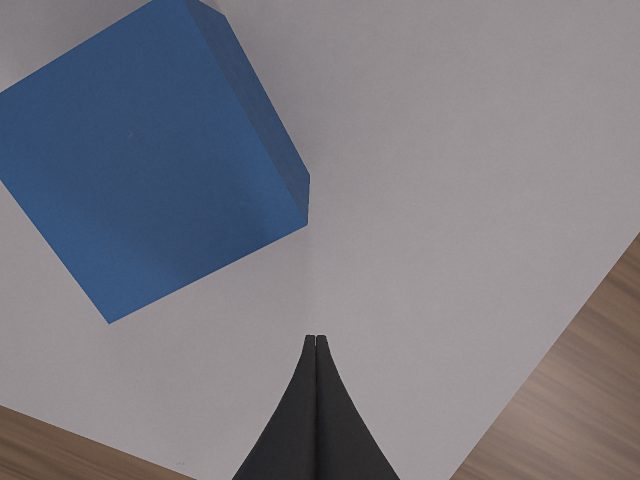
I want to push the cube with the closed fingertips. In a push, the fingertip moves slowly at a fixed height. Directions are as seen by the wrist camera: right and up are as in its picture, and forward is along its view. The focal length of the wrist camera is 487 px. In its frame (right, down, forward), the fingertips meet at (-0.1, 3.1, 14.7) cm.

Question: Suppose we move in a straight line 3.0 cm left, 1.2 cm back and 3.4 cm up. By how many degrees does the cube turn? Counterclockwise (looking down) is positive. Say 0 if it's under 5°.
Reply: 0
